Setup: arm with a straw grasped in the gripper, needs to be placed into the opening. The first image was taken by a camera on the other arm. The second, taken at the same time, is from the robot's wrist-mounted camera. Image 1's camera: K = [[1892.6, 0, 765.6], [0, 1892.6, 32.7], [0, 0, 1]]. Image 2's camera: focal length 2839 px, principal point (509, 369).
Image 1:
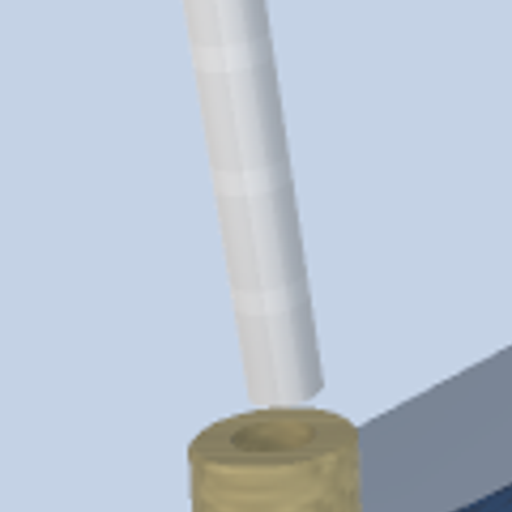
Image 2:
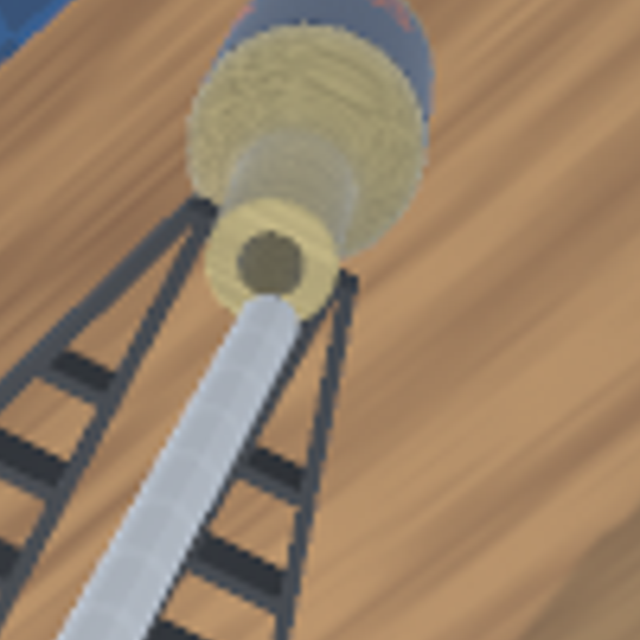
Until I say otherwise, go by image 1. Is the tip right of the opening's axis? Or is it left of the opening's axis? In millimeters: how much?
Right, 1.0 mm
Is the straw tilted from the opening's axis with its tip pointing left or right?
Right
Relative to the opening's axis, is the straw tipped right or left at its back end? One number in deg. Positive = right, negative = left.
-5
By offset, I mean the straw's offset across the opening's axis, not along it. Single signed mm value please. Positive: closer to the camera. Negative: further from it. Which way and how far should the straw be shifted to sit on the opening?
-4.1
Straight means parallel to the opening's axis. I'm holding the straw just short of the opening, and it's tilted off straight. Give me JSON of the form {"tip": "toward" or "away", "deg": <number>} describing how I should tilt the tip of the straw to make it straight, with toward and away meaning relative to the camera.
{"tip": "toward", "deg": 7}
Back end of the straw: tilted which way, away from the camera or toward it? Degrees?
Toward the camera, 7°
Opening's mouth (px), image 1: (274, 436)
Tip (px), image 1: (286, 389)
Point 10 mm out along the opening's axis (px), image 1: (267, 312)
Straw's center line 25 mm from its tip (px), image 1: (236, 74)
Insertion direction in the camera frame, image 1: [0.00, 0.98, 0.18]
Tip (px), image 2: (269, 322)
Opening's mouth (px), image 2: (271, 264)
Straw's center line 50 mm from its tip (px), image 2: (145, 555)
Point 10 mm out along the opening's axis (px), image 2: (262, 292)
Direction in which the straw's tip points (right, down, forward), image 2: [0.11, -0.38, 0.92]
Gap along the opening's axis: 5.2 mm
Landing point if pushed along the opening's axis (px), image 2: (273, 307)
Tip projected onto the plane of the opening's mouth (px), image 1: (289, 455)
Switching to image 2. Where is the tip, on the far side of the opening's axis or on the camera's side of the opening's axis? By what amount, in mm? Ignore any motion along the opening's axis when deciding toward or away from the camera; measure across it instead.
Far side, 4.0 mm
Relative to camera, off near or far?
Far
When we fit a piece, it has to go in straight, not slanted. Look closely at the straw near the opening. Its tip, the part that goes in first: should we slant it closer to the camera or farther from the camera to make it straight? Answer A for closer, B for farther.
B
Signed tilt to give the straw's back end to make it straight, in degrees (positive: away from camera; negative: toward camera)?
-7°
